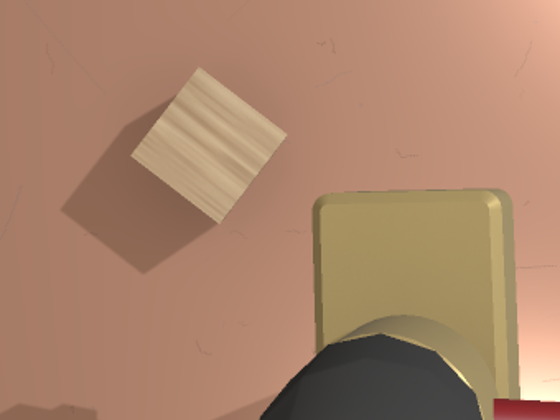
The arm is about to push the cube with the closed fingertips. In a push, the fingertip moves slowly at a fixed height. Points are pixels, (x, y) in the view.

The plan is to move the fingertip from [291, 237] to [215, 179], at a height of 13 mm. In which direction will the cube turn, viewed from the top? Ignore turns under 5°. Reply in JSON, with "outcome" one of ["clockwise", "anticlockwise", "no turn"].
{"outcome": "clockwise"}
